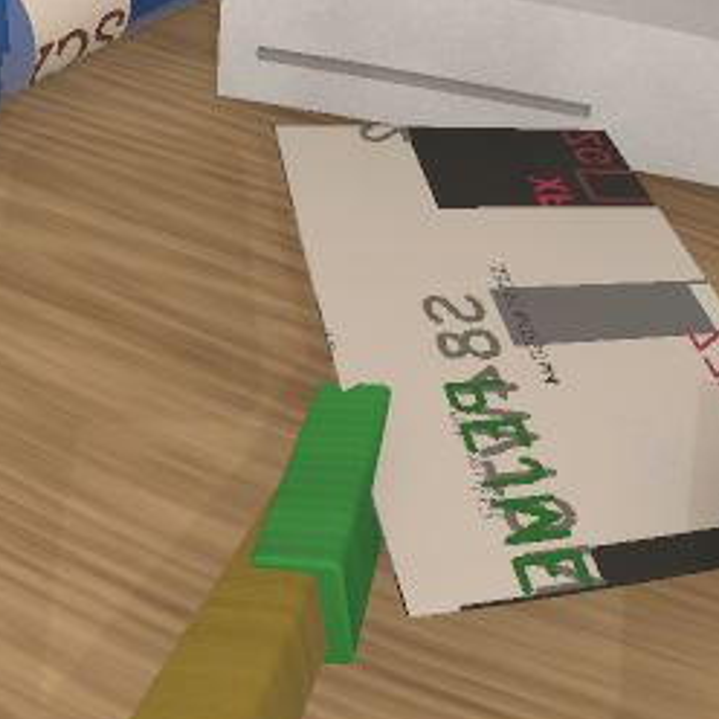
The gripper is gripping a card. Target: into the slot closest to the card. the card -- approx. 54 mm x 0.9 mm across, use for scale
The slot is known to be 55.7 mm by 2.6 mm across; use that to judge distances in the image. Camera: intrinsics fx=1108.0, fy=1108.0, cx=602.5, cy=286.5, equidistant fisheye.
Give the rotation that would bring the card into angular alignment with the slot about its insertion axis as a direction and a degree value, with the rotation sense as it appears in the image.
anticlockwise 2.2 deg

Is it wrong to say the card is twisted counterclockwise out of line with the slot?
Yes

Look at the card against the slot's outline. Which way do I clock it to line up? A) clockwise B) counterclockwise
B

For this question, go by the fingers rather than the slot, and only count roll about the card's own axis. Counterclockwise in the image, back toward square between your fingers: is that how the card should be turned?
Yes

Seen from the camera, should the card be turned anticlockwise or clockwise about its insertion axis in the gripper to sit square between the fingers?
Anticlockwise

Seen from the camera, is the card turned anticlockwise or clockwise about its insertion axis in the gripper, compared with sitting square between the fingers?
Clockwise

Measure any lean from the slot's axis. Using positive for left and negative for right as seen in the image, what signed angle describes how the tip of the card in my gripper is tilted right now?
22.2°

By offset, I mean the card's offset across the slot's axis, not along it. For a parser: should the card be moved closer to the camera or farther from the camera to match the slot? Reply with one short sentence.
It should be moved closer to the camera.

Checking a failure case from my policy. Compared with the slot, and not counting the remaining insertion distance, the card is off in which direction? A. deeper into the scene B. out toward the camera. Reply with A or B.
A

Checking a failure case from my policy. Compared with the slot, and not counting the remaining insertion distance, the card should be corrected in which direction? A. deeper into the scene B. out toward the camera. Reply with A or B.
B

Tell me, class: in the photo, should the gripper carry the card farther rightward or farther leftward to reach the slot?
It should carry it farther leftward.

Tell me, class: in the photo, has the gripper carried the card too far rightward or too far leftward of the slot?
It has carried it too far rightward.

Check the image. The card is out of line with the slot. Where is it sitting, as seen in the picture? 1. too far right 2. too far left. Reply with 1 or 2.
1
